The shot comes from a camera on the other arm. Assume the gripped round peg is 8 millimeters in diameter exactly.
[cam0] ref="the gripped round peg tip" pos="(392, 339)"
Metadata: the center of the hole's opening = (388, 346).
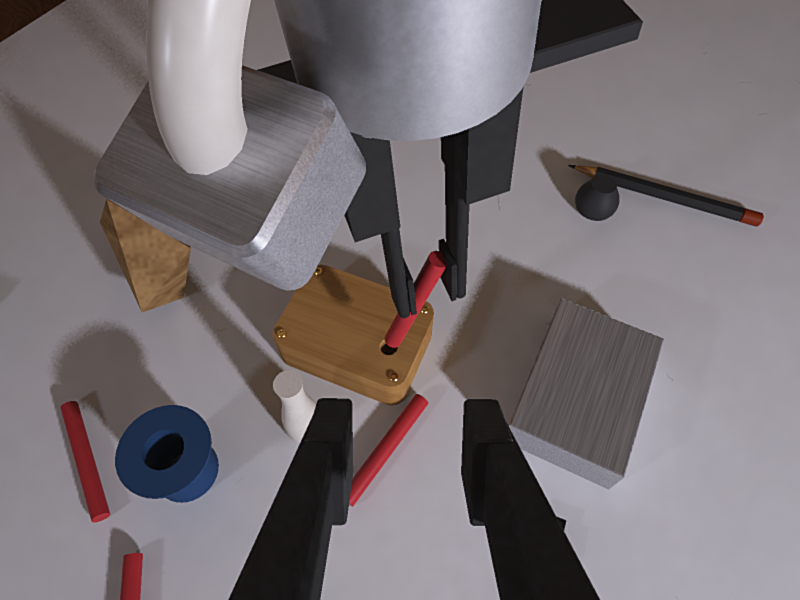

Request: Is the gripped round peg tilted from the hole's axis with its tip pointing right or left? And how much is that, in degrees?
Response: left, 17 deg
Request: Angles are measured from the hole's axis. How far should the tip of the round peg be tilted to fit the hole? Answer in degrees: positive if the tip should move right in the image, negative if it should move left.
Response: +17°
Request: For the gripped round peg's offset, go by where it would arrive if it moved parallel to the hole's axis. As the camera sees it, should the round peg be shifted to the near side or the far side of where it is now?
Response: the far side
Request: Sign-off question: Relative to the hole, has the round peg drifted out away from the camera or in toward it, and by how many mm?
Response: In toward the camera, 5.5 mm
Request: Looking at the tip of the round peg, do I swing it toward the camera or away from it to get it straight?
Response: Away
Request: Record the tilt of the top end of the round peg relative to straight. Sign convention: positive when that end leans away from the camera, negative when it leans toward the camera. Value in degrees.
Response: 4°
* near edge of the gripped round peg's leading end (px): (393, 347)
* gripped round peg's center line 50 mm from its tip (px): (429, 275)
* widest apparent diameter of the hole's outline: 17 px
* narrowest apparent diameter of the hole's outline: 15 px
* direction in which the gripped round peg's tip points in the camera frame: [-0.29, 0.57, 0.77]
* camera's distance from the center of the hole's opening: 29.1 cm
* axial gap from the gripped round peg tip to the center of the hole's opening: 18.3 mm
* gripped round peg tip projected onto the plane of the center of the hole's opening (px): (393, 357)
